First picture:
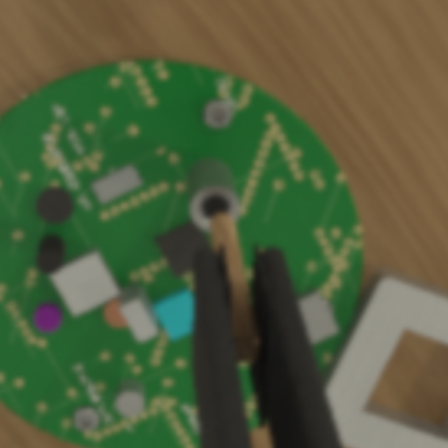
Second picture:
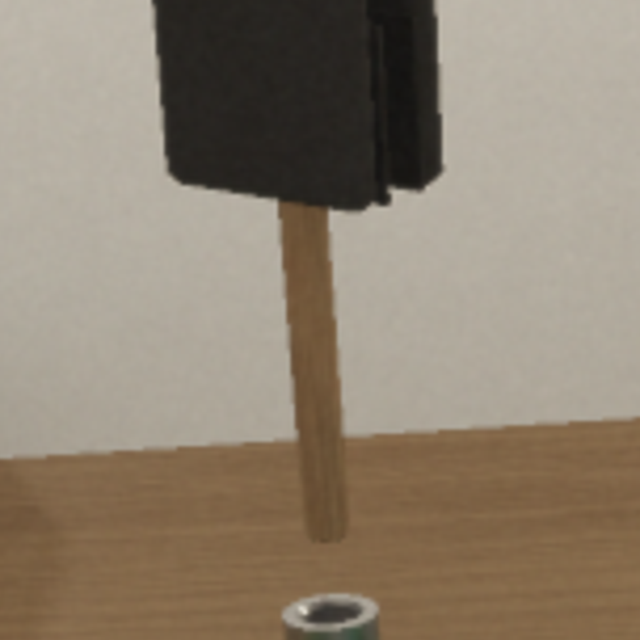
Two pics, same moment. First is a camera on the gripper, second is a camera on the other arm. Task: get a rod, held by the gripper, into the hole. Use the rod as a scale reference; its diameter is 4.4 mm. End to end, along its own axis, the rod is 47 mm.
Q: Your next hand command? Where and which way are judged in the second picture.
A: It's lined up and straight, so push it straight in.
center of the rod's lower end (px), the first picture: (221, 224)
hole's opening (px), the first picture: (215, 209)
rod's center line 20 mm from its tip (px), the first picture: (230, 270)
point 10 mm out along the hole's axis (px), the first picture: (219, 228)
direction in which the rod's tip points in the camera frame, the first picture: [-0.01, -0.34, 0.94]
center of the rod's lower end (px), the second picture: (327, 534)
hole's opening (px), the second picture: (330, 611)
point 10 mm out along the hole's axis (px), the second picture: (321, 512)
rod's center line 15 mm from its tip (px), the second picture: (316, 381)
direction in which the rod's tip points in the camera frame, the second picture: [0.04, 0.88, 0.47]
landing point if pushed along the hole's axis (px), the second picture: (334, 610)
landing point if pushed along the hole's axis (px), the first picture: (218, 209)
